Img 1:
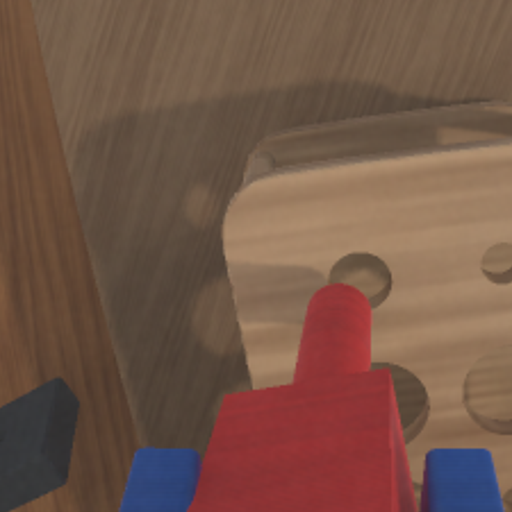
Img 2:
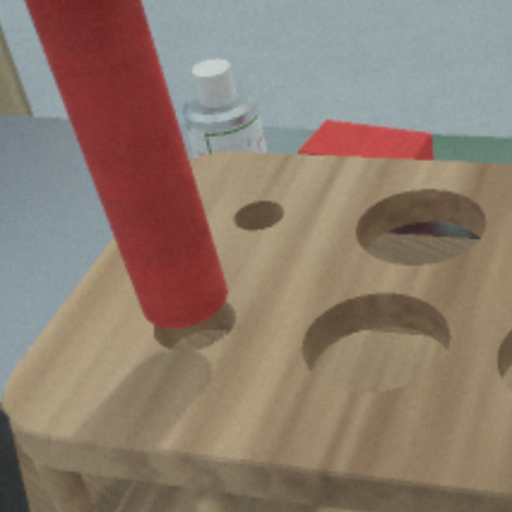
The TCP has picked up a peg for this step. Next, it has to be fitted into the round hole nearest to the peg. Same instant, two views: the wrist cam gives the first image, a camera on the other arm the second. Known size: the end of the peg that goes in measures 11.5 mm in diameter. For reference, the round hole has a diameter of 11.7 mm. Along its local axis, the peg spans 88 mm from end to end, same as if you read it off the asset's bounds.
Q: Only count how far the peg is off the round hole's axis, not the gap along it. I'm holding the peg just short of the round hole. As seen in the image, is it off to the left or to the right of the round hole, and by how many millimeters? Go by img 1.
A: To the left, 3.9 mm
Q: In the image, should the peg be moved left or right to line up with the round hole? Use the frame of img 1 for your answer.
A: Right
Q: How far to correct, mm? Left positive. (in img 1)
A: -3.9 mm
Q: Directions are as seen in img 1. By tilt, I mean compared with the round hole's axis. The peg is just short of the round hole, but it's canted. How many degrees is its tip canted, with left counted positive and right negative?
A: -2°
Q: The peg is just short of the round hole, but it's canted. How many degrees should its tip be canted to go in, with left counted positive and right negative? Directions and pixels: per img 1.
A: +2°
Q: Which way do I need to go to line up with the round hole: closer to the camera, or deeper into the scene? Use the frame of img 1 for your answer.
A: Closer to the camera.
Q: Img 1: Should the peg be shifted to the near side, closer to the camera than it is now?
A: Yes
